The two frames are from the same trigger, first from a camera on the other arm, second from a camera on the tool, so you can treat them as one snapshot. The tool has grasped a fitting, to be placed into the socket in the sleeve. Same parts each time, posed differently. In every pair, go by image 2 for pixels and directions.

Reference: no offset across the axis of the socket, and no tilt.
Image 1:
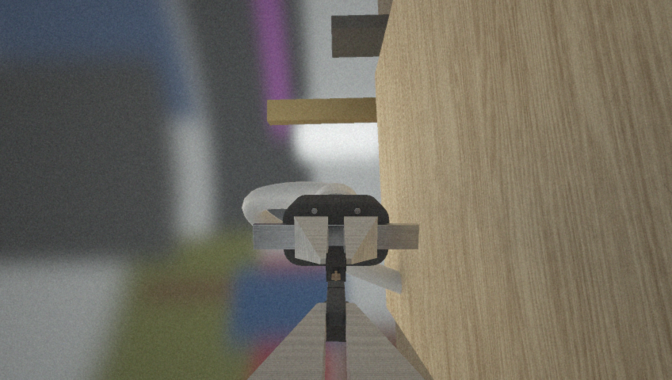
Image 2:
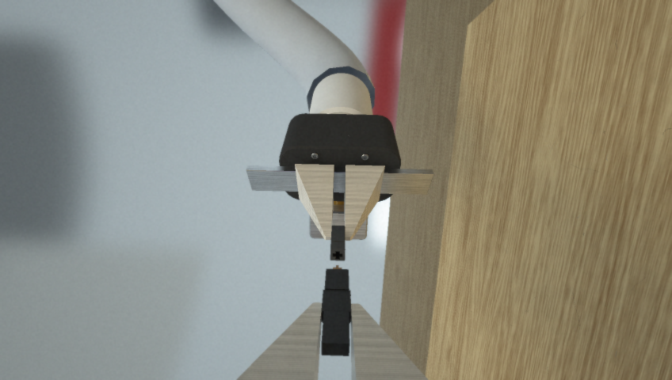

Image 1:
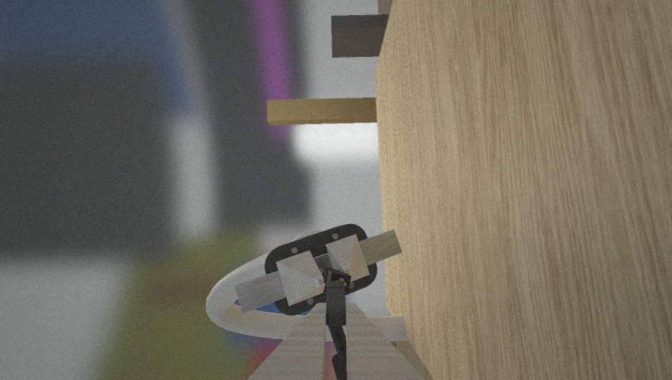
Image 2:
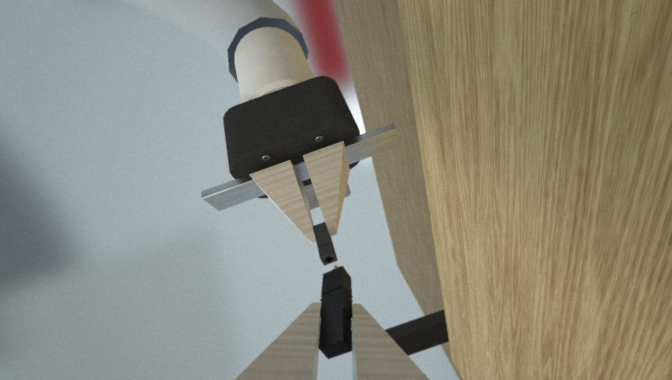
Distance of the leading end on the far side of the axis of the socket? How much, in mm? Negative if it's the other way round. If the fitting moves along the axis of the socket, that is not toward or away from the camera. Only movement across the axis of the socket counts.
-2
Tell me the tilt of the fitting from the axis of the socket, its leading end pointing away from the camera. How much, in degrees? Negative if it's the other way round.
16
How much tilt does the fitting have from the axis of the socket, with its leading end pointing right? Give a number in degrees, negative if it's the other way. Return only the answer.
12
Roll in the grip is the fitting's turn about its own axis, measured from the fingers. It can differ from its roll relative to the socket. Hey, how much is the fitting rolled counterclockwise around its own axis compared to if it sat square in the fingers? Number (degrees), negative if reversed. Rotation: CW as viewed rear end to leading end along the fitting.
30
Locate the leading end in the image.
[337, 268]
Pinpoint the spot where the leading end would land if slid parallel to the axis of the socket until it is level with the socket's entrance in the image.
[333, 255]
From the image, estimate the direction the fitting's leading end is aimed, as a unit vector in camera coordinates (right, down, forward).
[0.02, -0.43, 0.90]

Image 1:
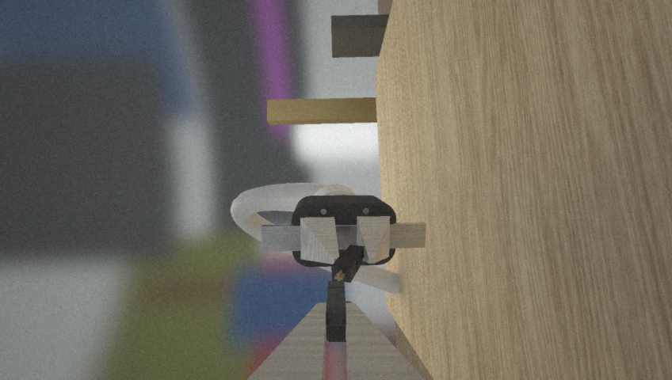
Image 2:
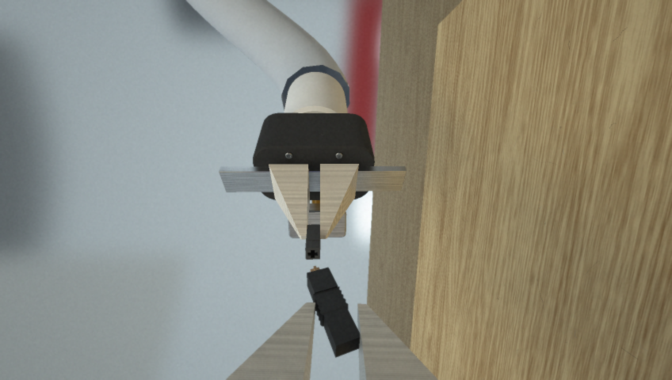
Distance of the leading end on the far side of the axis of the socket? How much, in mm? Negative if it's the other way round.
-1
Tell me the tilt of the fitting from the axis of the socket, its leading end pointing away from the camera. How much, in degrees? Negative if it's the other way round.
-1
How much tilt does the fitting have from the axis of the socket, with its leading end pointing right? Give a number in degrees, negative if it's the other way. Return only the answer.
-18
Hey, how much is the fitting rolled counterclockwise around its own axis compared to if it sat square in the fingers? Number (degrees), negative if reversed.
0
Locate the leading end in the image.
[314, 269]
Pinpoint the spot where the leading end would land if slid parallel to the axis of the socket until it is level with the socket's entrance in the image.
[315, 252]
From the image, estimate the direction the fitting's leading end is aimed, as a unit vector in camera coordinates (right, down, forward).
[-0.36, -0.43, 0.82]
